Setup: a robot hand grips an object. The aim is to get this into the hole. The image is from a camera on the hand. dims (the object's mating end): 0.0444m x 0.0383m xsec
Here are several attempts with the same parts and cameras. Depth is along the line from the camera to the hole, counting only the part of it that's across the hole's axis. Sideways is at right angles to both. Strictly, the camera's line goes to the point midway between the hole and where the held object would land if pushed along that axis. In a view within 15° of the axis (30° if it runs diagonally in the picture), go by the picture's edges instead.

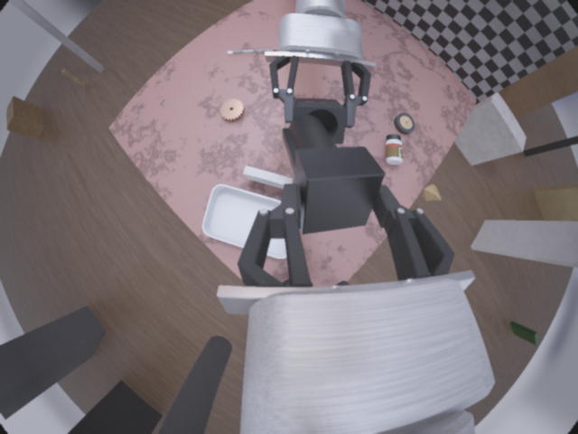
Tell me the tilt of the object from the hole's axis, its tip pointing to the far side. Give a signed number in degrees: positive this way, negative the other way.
-10.7
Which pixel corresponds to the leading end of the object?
x=305, y=130
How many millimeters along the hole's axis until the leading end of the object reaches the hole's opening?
Hard to tell at this size: roughly 0 to 18 mm. A closer look would settle it.

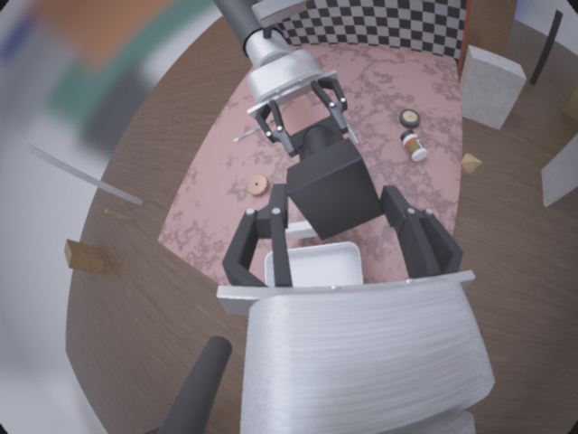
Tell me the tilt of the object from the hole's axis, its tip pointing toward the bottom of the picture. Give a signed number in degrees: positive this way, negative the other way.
-20.5
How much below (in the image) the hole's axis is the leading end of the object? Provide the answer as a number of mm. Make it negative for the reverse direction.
0.0
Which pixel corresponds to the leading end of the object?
x=319, y=141
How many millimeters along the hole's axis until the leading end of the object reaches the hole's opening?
Hard to tell from nearly end-on: roughly 0 to 18 mm. A look from the side would help.

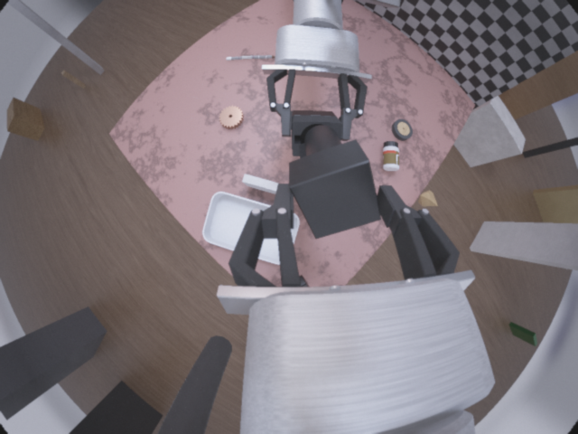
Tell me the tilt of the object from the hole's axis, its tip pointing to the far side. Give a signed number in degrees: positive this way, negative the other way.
-0.4
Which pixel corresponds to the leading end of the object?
x=321, y=140
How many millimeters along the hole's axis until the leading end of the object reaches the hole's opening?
Hard to tell at this size: roughly 0 to 15 mm. A closer look would settle it.

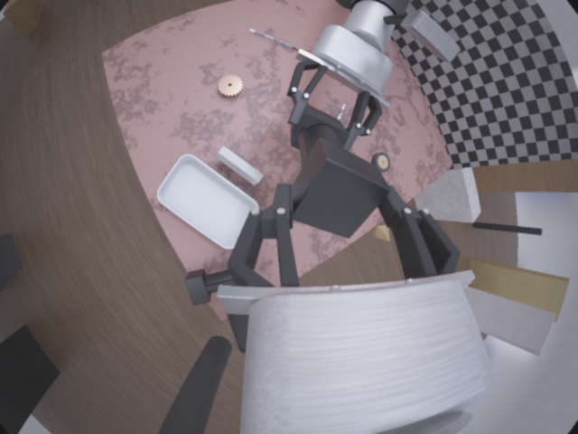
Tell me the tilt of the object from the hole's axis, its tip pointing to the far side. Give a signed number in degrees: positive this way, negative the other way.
-0.5
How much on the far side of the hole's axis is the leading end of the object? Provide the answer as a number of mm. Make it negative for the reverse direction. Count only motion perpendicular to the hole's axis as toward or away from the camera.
0.0
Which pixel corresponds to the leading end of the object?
x=320, y=140
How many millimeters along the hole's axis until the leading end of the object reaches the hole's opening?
Hard to tell at this size: roughly 0 to 13 mm. A closer look would settle it.

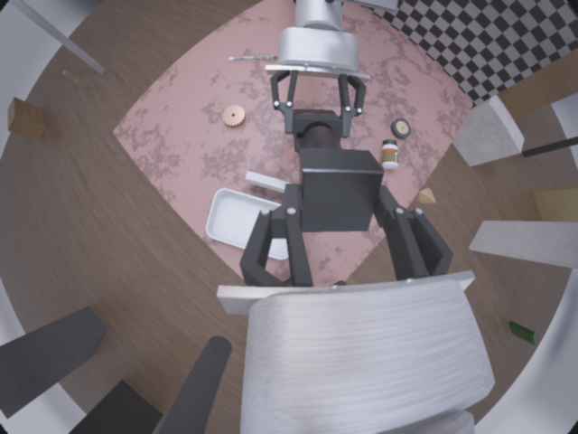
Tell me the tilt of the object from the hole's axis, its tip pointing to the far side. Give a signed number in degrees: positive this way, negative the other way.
0.0
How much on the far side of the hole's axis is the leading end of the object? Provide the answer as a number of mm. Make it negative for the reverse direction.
0.0
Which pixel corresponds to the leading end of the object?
x=320, y=141
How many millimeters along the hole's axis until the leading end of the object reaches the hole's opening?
Hard to tell at this size: roughly 1 to 29 mm. A closer look would settle it.

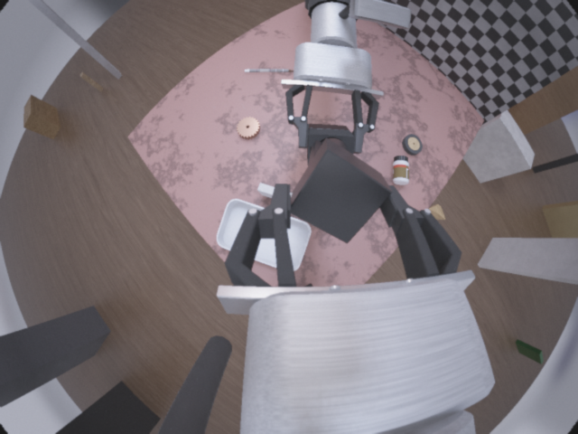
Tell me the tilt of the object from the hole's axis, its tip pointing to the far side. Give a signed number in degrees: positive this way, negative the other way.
6.0
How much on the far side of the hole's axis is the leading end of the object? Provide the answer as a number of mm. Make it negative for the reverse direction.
-2.2
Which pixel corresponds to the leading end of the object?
x=332, y=154
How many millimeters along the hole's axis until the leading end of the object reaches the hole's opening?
Hard to tell at this size: roughly 0 to 25 mm. A closer look would settle it.

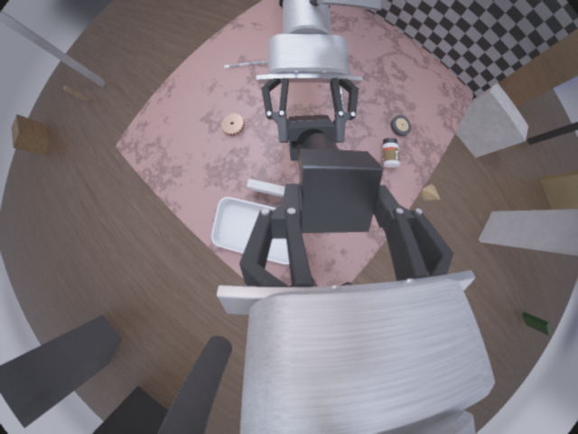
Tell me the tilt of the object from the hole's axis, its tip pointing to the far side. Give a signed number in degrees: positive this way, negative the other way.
4.6
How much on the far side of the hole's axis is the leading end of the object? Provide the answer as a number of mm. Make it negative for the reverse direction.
2.4
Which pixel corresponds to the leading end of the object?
x=319, y=148
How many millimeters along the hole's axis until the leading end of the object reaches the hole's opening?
Hard to tell at this size: roughly 0 to 25 mm. A closer look would settle it.
